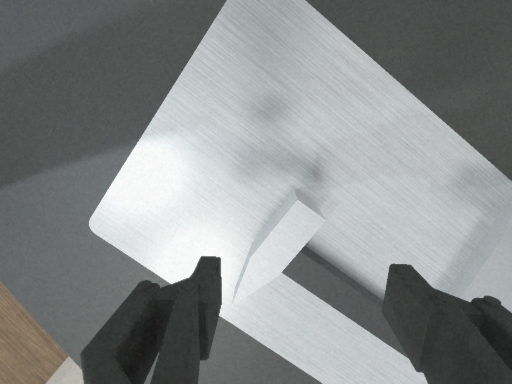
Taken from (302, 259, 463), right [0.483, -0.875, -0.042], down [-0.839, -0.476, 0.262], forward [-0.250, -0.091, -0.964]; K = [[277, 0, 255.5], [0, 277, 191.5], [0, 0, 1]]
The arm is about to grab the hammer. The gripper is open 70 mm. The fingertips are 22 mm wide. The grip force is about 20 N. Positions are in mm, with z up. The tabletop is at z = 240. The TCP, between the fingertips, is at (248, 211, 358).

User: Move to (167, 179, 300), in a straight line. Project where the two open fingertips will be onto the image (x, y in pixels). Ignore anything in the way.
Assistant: (223, 340) and (320, 345)

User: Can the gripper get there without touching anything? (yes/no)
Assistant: yes

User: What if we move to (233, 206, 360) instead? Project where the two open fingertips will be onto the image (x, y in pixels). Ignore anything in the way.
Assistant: (214, 316) and (375, 324)

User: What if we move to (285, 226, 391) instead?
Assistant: (215, 227) and (469, 237)

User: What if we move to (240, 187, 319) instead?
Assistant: (263, 273) and (384, 278)

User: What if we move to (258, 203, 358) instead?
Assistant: (249, 273) and (415, 281)
